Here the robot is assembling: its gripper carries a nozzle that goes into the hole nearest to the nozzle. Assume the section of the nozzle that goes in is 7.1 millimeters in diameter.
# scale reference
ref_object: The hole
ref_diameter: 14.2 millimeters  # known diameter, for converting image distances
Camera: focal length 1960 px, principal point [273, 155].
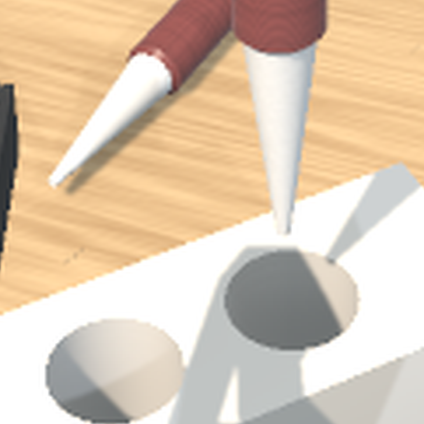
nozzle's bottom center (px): [283, 231]
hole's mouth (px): [292, 298]
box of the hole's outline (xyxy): [224, 250, 359, 350]
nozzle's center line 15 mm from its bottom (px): [281, 116]
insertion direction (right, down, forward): [0.01, 0.72, 0.69]
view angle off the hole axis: 42.2 degrees
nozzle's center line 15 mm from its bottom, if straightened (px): [282, 120]
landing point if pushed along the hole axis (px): [284, 309]
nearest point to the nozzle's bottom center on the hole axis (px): [291, 221]
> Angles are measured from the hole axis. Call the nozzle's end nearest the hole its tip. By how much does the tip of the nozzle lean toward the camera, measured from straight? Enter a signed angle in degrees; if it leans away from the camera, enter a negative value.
2.3°
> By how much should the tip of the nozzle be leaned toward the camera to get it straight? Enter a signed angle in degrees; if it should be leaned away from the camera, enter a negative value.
-2.3°
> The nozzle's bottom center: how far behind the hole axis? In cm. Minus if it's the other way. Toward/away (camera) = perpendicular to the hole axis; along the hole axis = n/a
-0.14
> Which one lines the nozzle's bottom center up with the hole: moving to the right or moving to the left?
right
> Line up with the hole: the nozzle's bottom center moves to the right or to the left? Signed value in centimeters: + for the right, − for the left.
0.08
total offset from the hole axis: 0.16 cm
